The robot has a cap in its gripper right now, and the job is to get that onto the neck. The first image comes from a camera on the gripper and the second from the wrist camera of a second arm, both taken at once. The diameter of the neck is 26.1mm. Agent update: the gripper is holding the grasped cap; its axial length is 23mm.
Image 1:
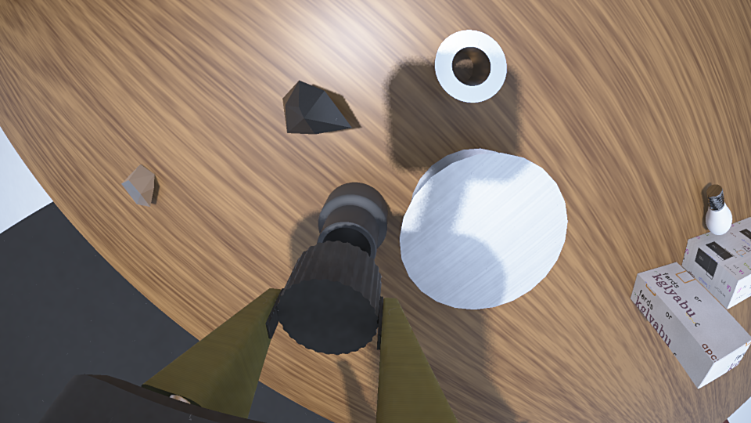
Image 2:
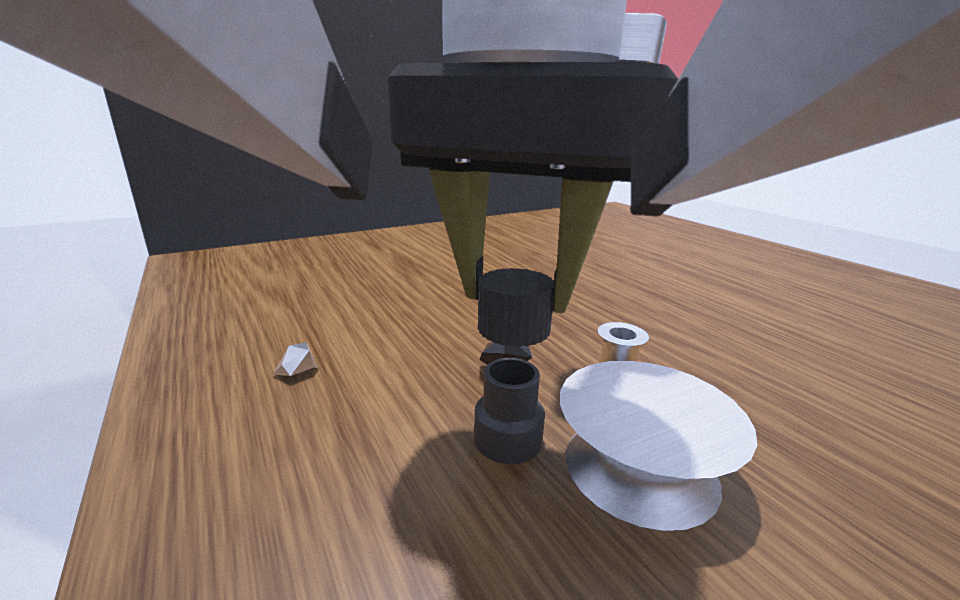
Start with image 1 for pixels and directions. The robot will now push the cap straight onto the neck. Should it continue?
Yes. It's lined up and straight, so push it straight on.

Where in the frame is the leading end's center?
(337, 279)

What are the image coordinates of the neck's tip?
(346, 249)

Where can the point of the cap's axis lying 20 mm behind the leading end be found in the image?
(328, 314)

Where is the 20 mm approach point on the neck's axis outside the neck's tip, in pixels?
(339, 276)

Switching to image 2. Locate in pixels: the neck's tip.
(511, 371)

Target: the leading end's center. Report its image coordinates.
(513, 328)

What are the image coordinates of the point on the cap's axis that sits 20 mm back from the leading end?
(516, 287)

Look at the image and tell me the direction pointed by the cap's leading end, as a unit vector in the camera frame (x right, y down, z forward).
[-0.02, 0.92, 0.39]

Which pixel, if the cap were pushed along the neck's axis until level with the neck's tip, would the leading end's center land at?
(511, 371)

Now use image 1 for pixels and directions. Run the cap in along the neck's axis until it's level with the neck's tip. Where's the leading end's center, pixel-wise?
(345, 249)

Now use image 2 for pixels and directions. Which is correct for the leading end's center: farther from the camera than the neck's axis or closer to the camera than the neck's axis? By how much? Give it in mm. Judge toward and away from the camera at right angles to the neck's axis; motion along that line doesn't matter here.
0 mm
